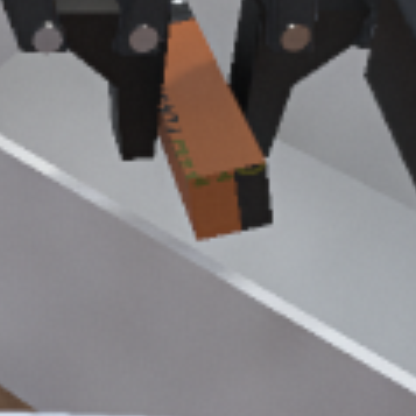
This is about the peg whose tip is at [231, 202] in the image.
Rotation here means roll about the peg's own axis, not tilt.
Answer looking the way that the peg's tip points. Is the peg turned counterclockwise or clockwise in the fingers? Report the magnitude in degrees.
14° clockwise
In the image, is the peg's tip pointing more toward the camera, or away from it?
toward
